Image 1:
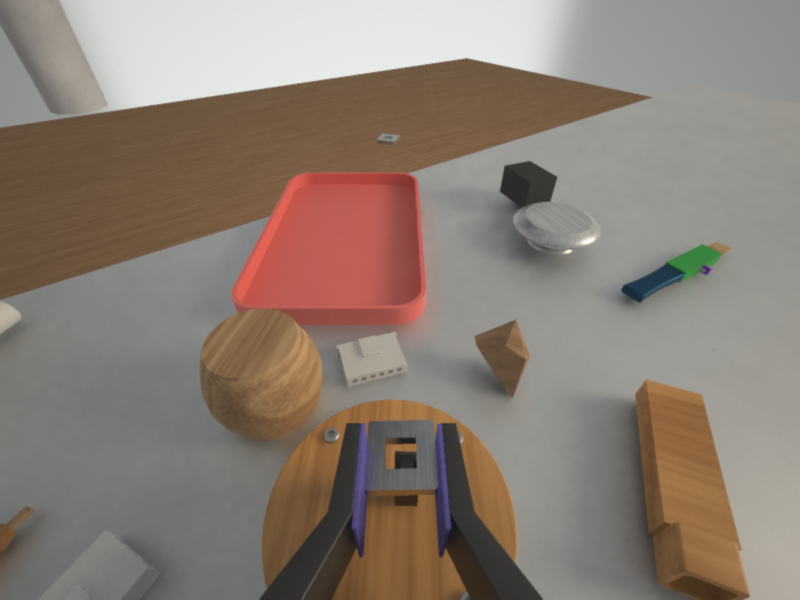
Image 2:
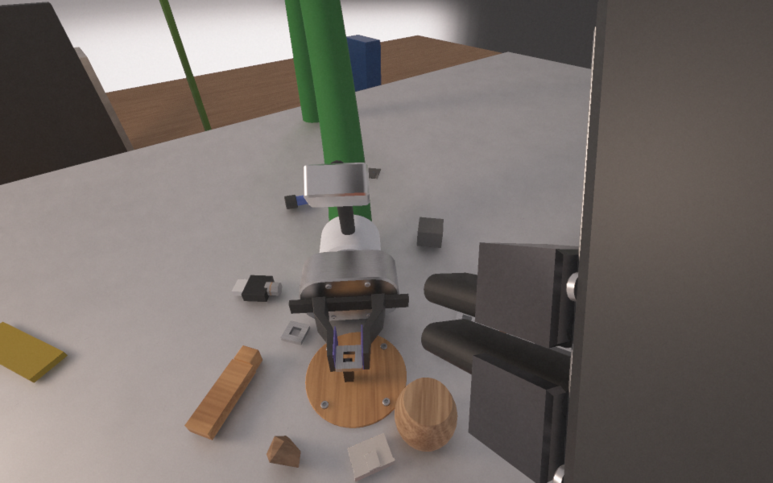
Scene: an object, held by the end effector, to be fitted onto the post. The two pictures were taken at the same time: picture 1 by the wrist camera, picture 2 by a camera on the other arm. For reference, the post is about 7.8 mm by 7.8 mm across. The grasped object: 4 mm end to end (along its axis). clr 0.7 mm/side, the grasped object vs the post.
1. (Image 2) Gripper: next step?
Tilt the object's tail end 3° to the left, pivoting on its bottom. Shift the object 1.7 mm to the left. Then slide it straight on.
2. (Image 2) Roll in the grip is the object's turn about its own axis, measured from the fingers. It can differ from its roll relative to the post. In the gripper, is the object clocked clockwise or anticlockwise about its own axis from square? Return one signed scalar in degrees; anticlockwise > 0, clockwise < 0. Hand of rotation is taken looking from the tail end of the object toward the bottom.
0
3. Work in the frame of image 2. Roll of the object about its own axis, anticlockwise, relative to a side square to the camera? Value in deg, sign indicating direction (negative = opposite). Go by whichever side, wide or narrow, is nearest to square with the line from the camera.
-3
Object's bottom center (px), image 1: (401, 459)
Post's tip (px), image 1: (407, 460)
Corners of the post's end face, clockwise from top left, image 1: (400, 454), (413, 454), (413, 467), (400, 467)
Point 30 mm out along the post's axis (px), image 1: (408, 407)
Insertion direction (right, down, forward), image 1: [0.00, 0.75, 0.66]
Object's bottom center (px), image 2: (349, 359)
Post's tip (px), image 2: (347, 361)
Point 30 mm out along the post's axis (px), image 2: (344, 339)
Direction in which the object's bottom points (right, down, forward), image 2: [-0.04, 0.77, 0.63]
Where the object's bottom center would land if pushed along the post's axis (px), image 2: (349, 360)
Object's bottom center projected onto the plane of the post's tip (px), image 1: (401, 461)
